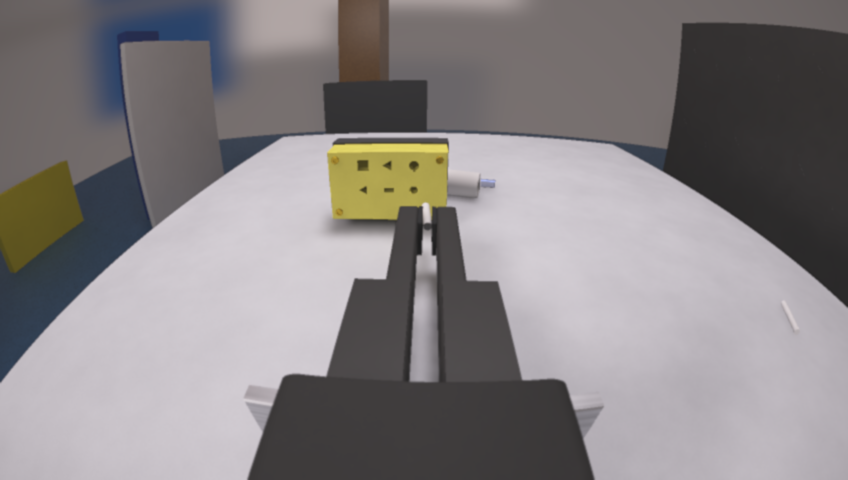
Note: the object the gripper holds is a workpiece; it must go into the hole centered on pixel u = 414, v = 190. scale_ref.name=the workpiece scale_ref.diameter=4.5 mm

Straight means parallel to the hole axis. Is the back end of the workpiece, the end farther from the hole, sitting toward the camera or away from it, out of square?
Toward the camera
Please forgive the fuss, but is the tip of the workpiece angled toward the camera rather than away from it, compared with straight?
No
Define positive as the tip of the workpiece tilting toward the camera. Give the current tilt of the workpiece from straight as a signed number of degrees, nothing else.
-5
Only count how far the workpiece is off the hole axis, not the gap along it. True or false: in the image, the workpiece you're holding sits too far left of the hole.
False
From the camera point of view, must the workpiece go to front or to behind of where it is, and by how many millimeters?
To front, 2 mm
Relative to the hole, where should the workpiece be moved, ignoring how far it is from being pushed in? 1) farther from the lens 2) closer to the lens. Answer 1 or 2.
2
